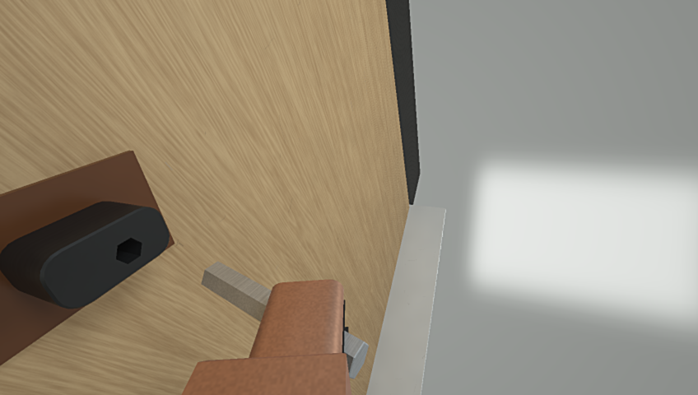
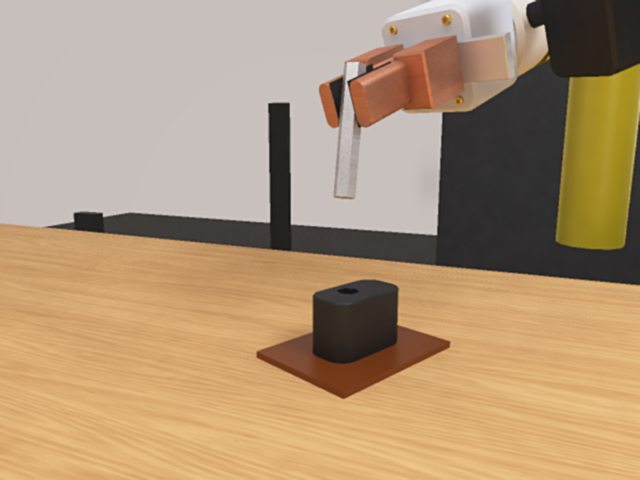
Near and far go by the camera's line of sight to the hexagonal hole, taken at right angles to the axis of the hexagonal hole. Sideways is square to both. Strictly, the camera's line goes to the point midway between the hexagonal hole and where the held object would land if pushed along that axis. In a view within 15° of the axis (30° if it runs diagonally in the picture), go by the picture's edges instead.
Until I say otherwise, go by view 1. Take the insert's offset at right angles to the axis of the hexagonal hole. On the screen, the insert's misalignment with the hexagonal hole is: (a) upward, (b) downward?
(b) downward
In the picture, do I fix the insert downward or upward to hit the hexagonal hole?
Fix it upward in the picture.
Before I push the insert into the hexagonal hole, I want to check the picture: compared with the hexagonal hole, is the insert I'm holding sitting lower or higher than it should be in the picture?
lower
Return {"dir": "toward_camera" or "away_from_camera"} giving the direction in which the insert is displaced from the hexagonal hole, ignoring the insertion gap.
{"dir": "away_from_camera"}
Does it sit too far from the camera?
Yes.
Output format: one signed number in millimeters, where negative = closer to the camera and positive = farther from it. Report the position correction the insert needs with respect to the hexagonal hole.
-2.4
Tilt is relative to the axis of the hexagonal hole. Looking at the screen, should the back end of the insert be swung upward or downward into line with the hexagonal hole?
upward
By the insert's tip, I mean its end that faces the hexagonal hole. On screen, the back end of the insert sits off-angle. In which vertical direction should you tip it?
Up
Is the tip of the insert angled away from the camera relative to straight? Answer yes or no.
yes
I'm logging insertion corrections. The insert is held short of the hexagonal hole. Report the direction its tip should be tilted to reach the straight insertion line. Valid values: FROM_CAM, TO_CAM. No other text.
TO_CAM
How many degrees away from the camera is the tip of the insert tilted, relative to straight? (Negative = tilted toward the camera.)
3°
